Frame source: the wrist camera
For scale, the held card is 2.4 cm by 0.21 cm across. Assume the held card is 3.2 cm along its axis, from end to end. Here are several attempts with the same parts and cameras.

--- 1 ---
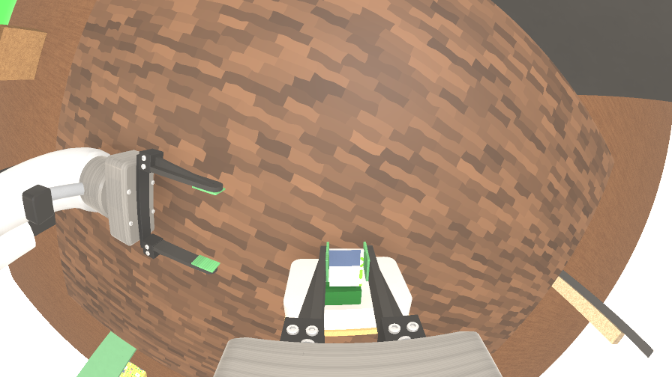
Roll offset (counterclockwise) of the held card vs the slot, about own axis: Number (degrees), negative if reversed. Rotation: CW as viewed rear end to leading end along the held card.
-2
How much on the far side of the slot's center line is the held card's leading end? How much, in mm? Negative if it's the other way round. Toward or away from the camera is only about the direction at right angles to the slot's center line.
-1.8
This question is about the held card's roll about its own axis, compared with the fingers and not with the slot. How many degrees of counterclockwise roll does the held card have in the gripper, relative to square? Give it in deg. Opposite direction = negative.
0
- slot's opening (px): [338, 286]
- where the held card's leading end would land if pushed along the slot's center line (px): [345, 288]

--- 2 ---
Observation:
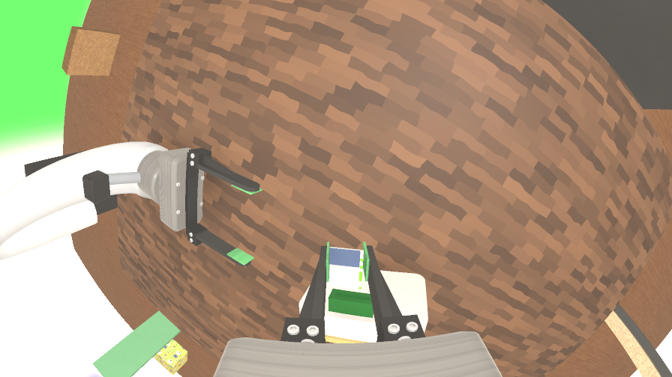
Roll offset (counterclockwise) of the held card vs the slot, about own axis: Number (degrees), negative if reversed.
+2
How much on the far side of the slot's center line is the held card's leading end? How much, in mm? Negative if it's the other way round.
+1.0
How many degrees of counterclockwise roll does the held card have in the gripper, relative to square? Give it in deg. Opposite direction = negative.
-13
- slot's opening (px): [352, 296]
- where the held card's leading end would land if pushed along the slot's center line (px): [345, 295]
